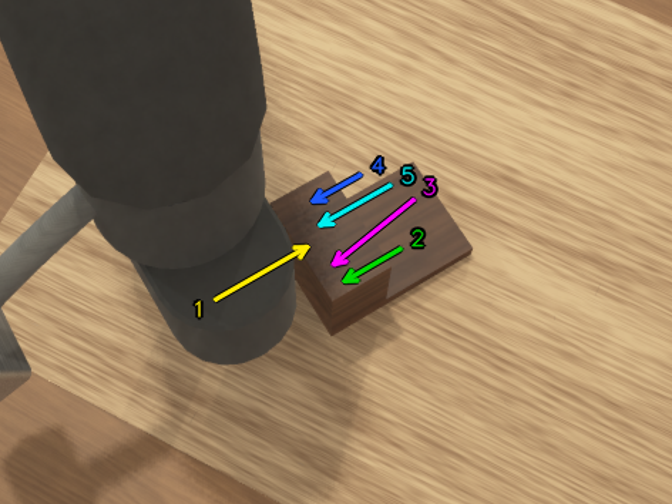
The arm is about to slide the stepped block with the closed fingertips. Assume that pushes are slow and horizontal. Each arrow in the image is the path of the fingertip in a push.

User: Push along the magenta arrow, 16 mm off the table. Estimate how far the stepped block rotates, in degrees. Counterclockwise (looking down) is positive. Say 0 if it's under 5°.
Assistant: 0
